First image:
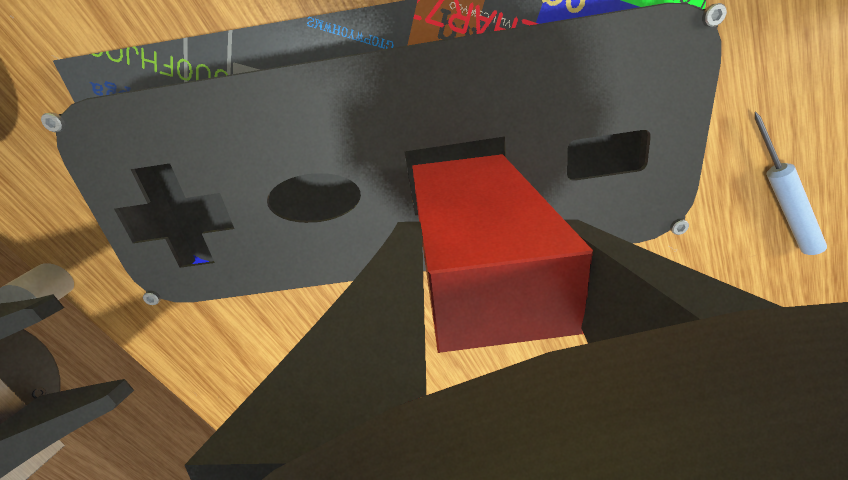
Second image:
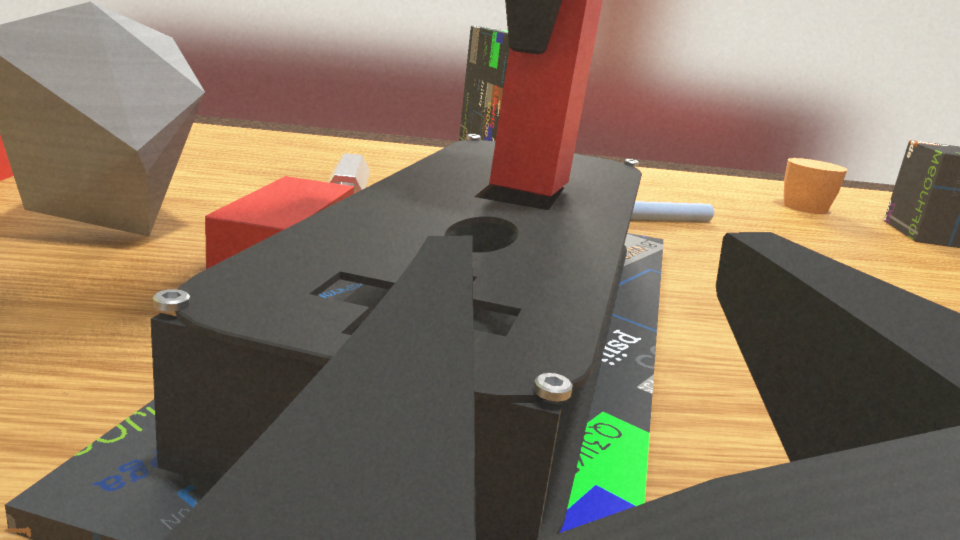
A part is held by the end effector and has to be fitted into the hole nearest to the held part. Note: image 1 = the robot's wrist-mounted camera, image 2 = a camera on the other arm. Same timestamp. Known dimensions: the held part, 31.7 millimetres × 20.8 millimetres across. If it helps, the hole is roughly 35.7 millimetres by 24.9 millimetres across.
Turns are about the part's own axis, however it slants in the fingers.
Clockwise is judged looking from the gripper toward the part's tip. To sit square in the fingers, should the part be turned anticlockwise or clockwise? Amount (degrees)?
6° clockwise
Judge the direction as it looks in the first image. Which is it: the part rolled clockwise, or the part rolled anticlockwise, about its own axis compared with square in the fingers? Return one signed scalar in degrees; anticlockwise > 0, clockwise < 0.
+6
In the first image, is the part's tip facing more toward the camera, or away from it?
Away
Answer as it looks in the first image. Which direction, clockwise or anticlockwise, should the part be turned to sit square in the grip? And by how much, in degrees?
6° clockwise
